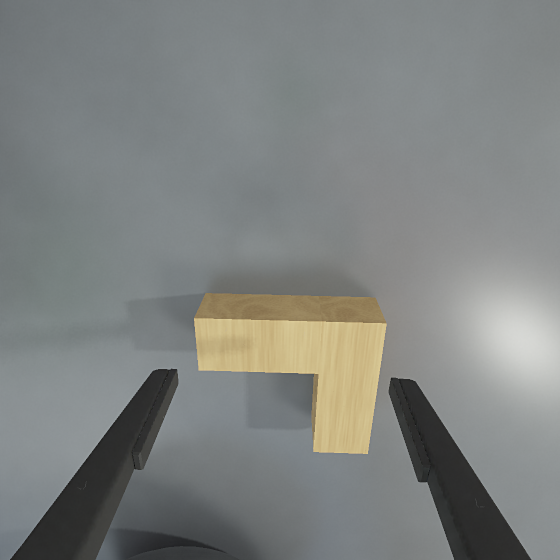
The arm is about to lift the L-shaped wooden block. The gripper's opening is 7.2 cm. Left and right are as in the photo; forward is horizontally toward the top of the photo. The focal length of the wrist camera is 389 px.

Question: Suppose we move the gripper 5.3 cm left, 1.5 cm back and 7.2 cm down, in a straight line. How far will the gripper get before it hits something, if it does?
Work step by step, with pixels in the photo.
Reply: Path of the gripper's tip: (283, 379) to (187, 313)
Height above the table: 6.1 cm to -1.1 cm
After 4.6 cm, a finger hits the L-shaped wooden block at (307, 336).
Answer: About 4.6 cm
